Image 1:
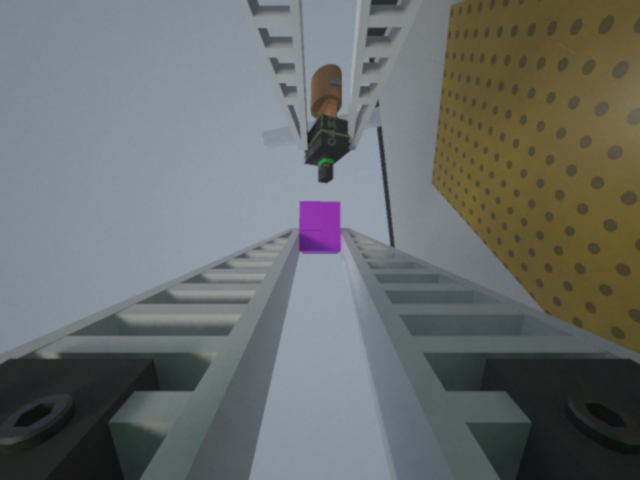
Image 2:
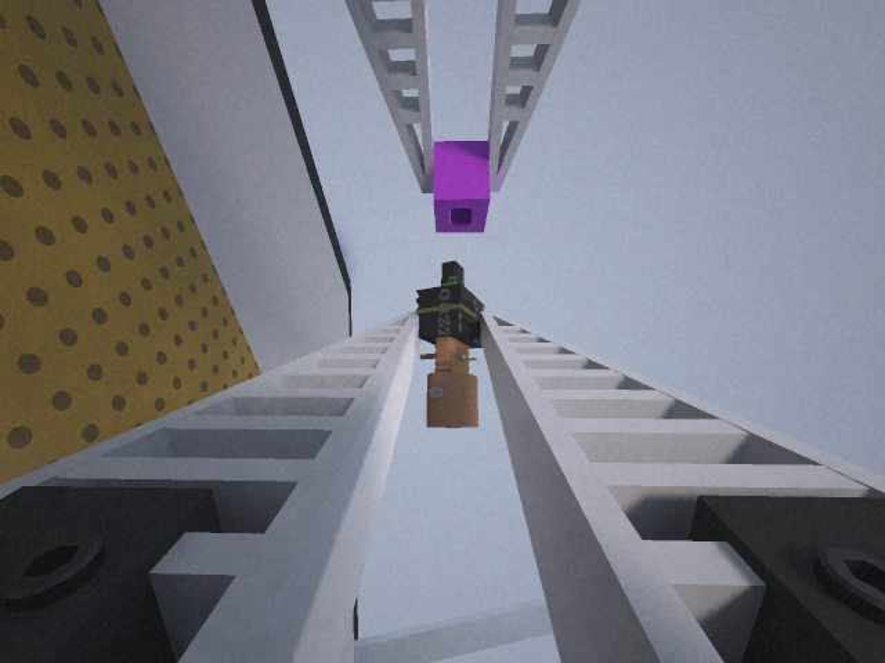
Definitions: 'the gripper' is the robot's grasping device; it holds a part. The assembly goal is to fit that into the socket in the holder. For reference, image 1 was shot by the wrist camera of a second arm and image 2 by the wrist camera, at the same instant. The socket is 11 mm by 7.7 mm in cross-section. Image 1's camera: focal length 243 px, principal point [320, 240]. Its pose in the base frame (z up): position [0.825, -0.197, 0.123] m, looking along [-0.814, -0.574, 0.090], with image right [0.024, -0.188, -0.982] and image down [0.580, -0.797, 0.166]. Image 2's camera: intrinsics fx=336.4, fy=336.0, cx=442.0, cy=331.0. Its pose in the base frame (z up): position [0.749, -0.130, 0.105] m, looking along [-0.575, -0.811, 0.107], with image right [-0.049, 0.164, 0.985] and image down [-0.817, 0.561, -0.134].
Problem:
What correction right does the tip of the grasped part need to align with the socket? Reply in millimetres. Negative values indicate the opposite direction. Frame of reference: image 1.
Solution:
-2.9

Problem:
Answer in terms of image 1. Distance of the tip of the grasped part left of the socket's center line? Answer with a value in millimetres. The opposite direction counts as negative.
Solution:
-2.9

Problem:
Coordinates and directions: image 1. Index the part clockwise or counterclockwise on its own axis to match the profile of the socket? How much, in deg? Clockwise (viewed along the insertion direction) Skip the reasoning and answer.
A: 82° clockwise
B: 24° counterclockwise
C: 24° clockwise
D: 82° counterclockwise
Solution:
C

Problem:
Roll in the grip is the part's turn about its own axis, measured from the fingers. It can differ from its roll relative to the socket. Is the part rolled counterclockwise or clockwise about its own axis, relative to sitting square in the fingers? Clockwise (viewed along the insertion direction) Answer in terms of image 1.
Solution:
counterclockwise

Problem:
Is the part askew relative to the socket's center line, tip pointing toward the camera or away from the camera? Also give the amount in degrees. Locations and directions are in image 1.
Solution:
away, 2°

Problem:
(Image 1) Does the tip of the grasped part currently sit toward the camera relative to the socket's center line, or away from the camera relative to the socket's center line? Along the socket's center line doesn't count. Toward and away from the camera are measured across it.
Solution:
away

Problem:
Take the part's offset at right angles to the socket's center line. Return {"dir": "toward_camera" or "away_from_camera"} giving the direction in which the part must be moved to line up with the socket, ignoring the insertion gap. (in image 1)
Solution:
{"dir": "toward_camera"}
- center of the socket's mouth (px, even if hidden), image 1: [320, 207]
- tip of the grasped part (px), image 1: [325, 180]
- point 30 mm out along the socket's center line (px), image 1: [320, 152]
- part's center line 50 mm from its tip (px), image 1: [325, 96]
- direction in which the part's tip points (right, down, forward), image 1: [-0.01, 1.00, -0.08]
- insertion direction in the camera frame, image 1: [0.00, 0.99, -0.11]
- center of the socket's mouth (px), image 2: [460, 217]
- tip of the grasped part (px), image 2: [453, 266]
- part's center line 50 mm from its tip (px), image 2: [453, 397]
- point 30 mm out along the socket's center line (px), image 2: [461, 292]
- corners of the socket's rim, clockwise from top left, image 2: [450, 209], [471, 209], [470, 225], [450, 225]
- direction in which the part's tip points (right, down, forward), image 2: [0.01, -0.97, 0.25]
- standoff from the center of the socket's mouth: 17.1 mm
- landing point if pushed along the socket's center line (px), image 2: [452, 227]
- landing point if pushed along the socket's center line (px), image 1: [325, 210]

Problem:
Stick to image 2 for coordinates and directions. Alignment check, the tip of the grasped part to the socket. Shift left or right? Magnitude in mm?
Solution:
right, 3.0 mm
